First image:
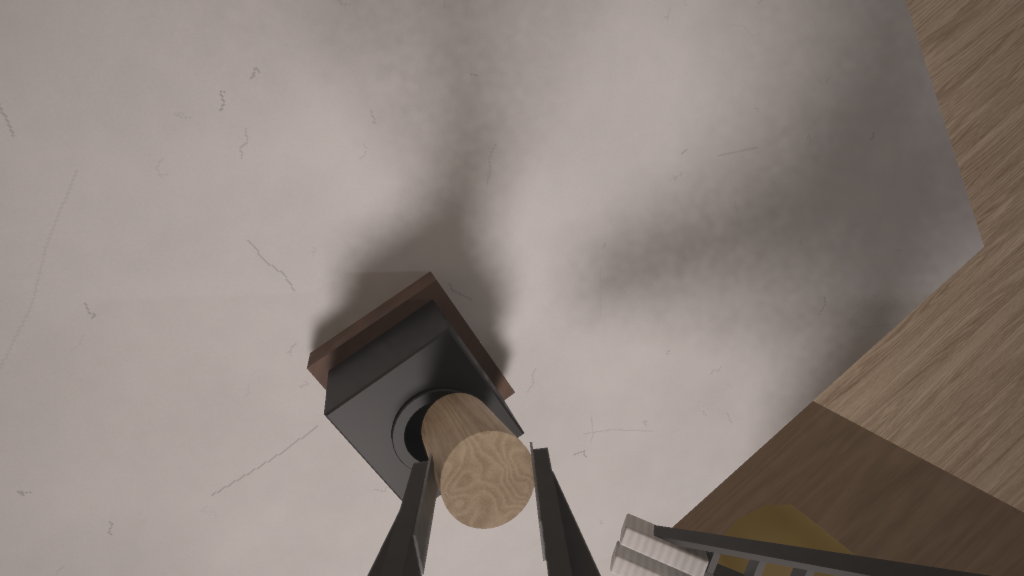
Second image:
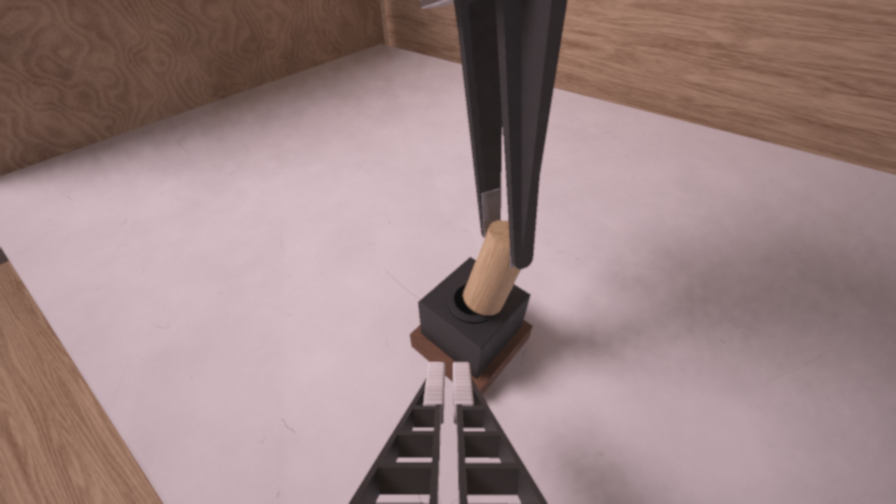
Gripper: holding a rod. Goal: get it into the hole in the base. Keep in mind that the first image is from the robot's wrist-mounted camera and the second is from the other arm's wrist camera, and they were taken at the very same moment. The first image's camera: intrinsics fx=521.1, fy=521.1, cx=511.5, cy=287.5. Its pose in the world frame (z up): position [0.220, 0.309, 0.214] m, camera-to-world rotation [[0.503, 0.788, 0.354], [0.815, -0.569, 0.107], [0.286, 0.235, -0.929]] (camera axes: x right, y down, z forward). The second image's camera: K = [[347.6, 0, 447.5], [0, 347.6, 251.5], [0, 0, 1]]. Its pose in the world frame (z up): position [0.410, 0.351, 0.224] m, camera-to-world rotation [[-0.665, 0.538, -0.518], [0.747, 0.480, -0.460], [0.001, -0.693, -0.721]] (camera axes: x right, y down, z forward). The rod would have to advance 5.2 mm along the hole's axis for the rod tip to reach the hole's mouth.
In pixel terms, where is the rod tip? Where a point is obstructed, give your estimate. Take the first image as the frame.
(457, 428)
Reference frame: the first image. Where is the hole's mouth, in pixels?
(439, 433)
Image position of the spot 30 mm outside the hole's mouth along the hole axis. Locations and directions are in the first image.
(456, 485)
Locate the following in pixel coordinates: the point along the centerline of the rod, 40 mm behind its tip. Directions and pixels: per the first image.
(482, 468)
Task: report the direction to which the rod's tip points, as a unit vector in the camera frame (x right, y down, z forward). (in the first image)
[-0.26, 0.01, 0.97]
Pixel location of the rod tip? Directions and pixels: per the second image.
(483, 298)
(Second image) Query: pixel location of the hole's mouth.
(473, 298)
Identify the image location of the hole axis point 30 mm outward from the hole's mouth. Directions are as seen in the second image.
(476, 265)
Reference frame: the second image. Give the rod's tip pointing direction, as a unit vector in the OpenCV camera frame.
[-0.23, 0.74, 0.64]
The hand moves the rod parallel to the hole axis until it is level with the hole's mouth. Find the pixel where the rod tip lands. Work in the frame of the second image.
(482, 304)
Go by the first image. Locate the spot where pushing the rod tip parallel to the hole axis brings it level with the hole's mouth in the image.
(454, 421)
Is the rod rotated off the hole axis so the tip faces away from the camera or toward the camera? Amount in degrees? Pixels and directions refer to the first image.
away, 14°
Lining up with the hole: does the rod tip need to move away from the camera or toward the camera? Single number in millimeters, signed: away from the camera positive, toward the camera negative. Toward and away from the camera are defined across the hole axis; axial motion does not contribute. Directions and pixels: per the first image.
+2
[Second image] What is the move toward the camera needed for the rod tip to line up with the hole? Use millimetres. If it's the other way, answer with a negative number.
-3
